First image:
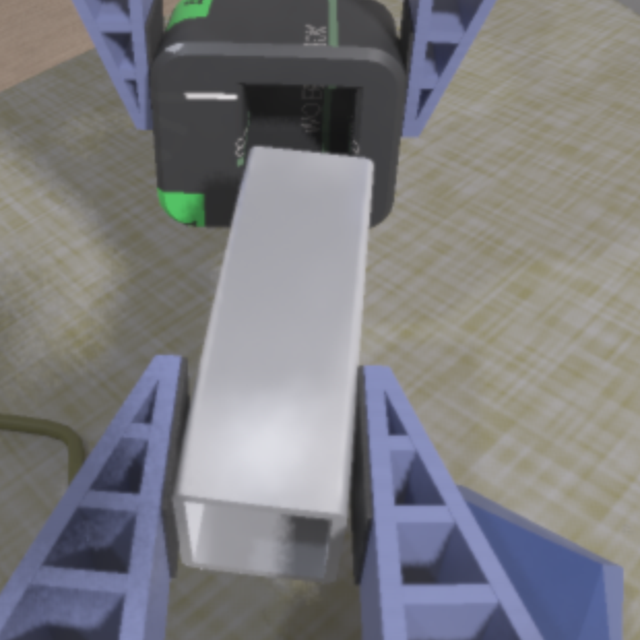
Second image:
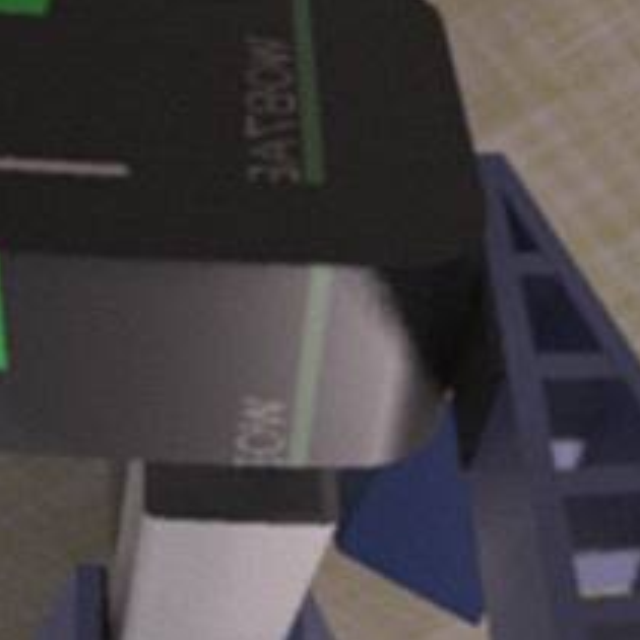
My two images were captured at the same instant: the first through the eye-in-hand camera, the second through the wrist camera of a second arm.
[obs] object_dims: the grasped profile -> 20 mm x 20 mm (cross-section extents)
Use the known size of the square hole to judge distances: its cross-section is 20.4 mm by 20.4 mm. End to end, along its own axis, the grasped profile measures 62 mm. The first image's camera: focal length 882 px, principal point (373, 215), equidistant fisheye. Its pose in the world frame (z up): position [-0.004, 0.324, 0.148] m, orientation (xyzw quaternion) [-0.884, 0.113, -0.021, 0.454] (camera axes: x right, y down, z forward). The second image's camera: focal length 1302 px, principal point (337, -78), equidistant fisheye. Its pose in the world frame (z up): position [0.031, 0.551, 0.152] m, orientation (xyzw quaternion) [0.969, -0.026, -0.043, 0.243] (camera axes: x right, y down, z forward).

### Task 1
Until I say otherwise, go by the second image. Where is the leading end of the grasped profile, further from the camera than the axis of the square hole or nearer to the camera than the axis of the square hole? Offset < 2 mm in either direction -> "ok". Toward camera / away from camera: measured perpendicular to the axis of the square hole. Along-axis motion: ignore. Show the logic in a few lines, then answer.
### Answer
The second image: tip at (239, 441), square hole at (227, 322)
The first image: tip at (308, 199), square hole at (298, 139)
Let g be the gap along the axis, d the offset away from the second image's camera, and s the offset to the right in the second image
s ≈ 2.0 mm
In the second image it looks 12.6 mm out along the axis: 0.68 g - 0.73 d + 0.01 s = 12.6
In the first image it looks 9.9 mm out along the axis: 0.52 g + 0.85 d - 0.05 s = 9.9
Solving: g = 18.8 mm, d = 0.3 mm
Answer: ok

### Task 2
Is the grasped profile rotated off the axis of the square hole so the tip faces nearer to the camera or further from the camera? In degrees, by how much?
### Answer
7 degrees nearer

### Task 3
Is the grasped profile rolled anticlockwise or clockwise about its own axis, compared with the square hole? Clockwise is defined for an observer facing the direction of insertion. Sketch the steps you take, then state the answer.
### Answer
Across its tip, its midline runs from (143, 435) to (332, 444)
Matched to the square hole, that would run from (143, 432) to (333, 447)
So it's rolled about 2° clockwise
Answer: Clockwise

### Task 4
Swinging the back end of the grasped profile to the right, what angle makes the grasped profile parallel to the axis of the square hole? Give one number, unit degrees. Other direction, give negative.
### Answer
+6

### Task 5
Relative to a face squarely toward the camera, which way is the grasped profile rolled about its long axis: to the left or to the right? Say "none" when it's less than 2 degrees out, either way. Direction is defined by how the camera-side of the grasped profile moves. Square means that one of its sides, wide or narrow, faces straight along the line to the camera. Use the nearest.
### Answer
Right

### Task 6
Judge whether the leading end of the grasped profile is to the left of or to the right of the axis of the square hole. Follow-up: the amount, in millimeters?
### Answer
2.0 mm right

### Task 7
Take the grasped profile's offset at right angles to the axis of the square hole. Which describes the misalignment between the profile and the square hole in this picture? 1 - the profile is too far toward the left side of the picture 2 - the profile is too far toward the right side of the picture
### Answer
2
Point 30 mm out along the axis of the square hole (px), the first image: (294, 239)
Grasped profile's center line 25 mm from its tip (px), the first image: (290, 313)
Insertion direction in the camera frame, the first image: [-0.05, -0.59, 0.81]
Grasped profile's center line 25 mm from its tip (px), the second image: (210, 544)
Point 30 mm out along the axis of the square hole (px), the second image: (216, 502)
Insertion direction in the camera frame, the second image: [0.10, -0.87, -0.48]
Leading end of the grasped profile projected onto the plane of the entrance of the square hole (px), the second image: (248, 321)
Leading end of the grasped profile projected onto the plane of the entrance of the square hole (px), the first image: (308, 140)

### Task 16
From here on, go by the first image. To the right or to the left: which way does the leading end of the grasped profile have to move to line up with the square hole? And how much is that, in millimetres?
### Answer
2.0 mm left

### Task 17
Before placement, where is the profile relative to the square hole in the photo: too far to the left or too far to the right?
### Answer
It's too far to the right.
